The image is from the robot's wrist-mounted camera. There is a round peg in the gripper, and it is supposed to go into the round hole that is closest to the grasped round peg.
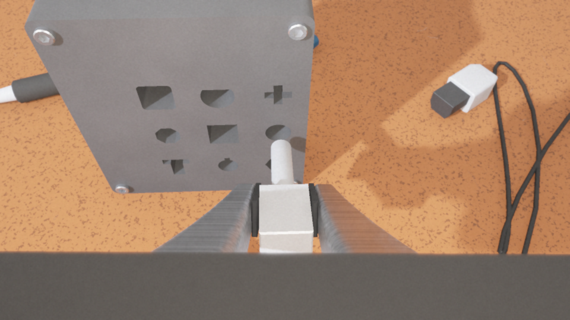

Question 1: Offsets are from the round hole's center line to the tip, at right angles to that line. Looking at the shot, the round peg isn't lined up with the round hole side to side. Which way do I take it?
Left

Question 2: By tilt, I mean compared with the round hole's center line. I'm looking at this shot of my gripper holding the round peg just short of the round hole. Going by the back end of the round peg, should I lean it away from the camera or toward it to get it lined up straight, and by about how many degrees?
Away from the camera, 17°

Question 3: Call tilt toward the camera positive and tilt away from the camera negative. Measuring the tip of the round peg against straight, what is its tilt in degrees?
-17°

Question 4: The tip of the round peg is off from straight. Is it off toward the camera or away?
away
